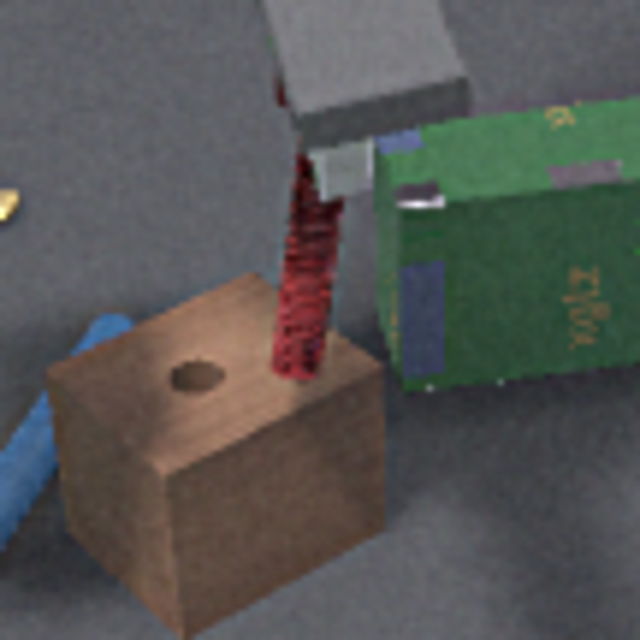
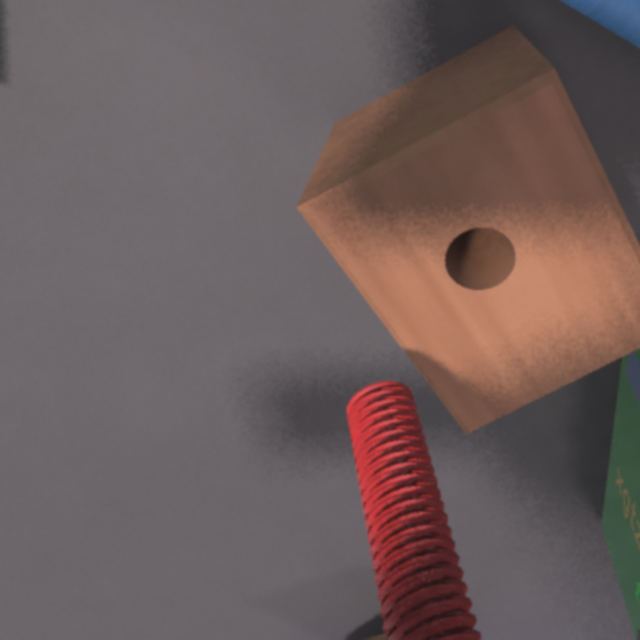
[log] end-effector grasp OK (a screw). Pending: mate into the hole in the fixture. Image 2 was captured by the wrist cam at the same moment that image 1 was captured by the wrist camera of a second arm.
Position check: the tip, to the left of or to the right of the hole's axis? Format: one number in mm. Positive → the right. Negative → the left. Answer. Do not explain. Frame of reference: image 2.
-12.3
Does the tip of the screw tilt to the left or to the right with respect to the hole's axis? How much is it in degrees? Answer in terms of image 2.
left, 13°
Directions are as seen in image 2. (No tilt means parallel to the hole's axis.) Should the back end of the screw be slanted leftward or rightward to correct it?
It should be slanted leftward.
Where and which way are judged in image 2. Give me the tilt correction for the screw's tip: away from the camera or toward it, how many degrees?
Away from the camera, 12°
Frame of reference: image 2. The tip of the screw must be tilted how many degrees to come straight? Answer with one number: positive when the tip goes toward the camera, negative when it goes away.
-12°
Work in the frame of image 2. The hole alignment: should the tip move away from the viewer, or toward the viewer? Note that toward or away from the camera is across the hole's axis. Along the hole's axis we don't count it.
toward
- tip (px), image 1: [296, 371]
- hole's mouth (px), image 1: [196, 377]
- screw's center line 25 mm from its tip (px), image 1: [316, 208]
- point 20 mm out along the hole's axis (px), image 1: [185, 269]
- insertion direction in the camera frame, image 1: [0.06, 0.76, 0.65]
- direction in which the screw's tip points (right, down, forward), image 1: [-0.11, 0.90, 0.43]
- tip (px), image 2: [380, 402]
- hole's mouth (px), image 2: [480, 259]
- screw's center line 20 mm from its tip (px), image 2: [419, 577]
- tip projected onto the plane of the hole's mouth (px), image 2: [383, 359]
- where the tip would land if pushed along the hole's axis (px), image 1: [298, 414]
